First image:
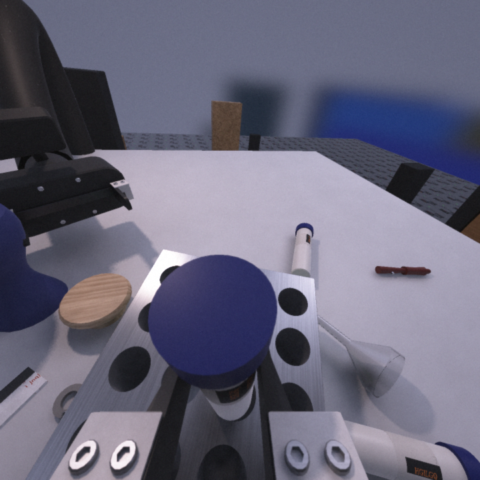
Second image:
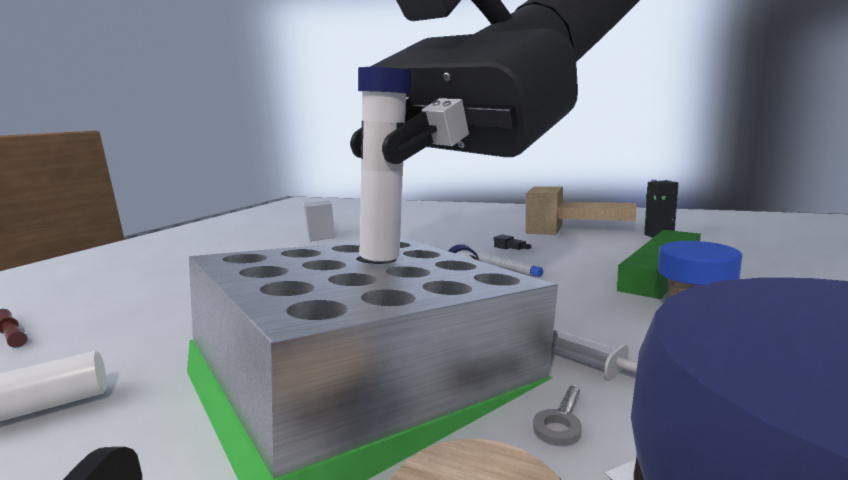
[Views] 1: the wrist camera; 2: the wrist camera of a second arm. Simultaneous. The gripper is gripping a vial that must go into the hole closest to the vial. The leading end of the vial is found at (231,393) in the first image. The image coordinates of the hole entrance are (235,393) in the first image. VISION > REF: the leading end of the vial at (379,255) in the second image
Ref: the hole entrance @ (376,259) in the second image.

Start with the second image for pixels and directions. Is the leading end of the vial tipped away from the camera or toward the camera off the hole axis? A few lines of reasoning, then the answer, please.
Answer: If it were straight, the vial would be seen about 77° from end-on
It's seen about 72° from end-on
Its back end leans 77 - 72 = 5° toward the camera, so its leading end points away from the camera
So: away
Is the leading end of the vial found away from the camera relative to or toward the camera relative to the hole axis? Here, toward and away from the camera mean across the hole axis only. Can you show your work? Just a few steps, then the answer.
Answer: Leading end at (379,255), hole at (376,259)
Gap along the axis ≈ 2.5 mm
Pushed straight in, it lands at (379,259)
Its miss has a component of 0.7 px toward the camera
Scale that way ≈ 0.37 px/mm
Offset = 0.7 / 0.37 = 1.9 mm
So: toward
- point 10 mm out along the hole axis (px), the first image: (236,391)
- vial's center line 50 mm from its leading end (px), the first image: (227,370)
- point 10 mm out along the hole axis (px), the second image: (376,243)
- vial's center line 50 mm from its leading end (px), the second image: (381,174)
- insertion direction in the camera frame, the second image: [-0.04, 0.98, 0.19]
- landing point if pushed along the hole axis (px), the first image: (231,393)
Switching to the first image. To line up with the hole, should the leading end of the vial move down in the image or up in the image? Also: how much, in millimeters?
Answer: 0.0 mm
